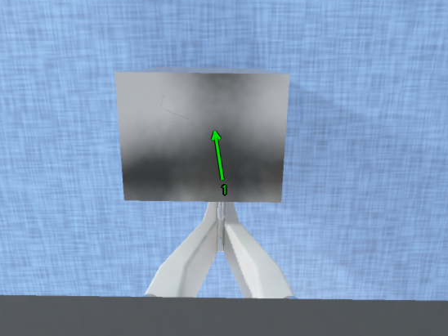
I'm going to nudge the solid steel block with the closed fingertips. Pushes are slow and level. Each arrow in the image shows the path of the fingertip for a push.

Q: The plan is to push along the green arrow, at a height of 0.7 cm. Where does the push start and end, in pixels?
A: From (222, 178) to (215, 132)

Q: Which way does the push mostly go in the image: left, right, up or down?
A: up

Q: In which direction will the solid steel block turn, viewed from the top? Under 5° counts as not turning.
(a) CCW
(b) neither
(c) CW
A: b
